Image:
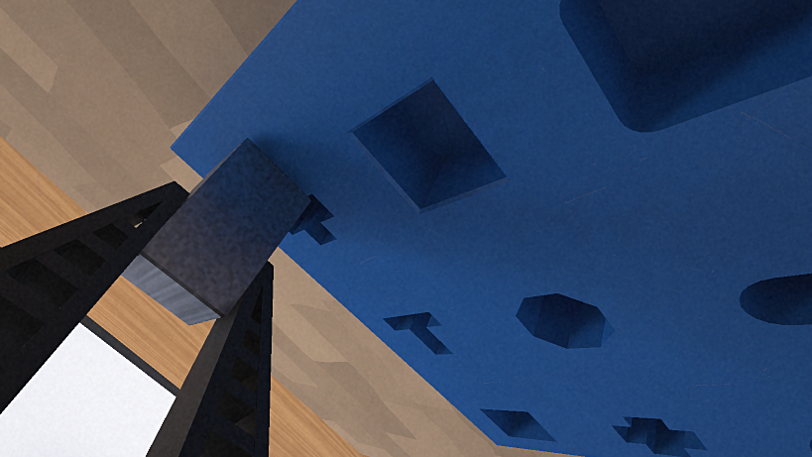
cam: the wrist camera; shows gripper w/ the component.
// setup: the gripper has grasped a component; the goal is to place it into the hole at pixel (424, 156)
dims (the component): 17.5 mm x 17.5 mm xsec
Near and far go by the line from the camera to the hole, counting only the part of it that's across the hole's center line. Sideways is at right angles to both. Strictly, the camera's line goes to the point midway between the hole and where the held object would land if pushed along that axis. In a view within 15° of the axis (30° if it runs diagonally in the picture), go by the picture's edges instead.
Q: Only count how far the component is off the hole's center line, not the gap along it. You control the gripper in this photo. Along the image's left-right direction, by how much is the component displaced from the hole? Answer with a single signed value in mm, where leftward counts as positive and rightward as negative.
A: +21.1 mm

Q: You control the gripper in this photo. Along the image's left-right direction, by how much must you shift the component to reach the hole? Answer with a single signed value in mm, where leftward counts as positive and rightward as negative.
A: -21.1 mm

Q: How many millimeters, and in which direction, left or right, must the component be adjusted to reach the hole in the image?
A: 21.1 mm, right

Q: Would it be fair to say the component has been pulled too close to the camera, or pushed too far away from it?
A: pushed
